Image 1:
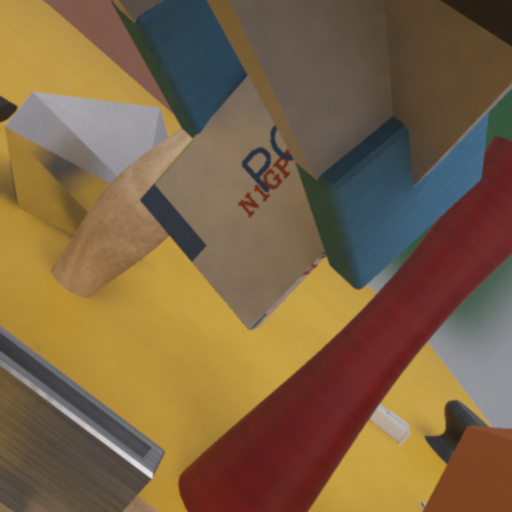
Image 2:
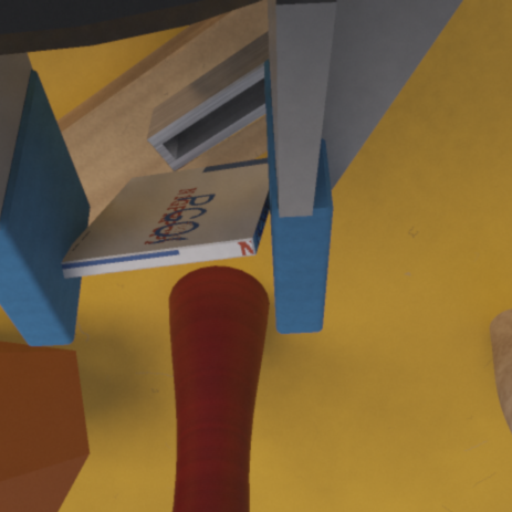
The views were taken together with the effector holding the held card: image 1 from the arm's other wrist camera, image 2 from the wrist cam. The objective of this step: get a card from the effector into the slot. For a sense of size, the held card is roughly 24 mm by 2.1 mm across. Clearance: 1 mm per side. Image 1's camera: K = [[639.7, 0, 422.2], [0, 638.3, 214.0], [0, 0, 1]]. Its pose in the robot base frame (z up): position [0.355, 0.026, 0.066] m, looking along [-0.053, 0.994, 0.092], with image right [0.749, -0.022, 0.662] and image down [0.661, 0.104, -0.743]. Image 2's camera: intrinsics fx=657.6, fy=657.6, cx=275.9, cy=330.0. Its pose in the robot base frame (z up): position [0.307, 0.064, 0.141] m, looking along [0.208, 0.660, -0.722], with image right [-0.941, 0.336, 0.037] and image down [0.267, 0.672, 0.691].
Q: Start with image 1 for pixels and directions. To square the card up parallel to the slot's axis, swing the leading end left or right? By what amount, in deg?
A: 0°
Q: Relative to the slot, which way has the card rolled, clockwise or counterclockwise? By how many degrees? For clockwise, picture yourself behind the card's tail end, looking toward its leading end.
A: Clockwise, 22°
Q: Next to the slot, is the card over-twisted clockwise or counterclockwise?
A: clockwise
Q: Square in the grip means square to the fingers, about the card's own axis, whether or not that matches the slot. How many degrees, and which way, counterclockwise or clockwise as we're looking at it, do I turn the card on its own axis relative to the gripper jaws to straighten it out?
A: 8 degrees clockwise
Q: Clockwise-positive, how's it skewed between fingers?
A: -8°
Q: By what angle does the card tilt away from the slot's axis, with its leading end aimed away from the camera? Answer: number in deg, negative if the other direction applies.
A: +15
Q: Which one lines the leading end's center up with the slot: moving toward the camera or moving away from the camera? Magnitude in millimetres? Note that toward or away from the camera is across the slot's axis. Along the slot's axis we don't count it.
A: Away, 3.3 mm
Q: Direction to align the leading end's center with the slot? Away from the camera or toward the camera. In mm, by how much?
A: Away, 3.3 mm
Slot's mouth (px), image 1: (72, 395)
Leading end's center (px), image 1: (196, 263)
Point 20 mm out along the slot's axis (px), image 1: (175, 284)
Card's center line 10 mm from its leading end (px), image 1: (244, 211)
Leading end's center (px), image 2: (206, 173)
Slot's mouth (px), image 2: (223, 116)
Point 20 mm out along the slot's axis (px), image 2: (221, 172)
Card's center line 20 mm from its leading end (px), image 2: (177, 220)
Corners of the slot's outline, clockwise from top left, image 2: (162, 143), (276, 69), (288, 88), (175, 160)
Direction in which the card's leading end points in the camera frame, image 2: [0.10, -0.52, 0.85]
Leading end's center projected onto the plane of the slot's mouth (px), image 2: (211, 103)
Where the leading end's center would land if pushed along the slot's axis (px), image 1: (65, 405)
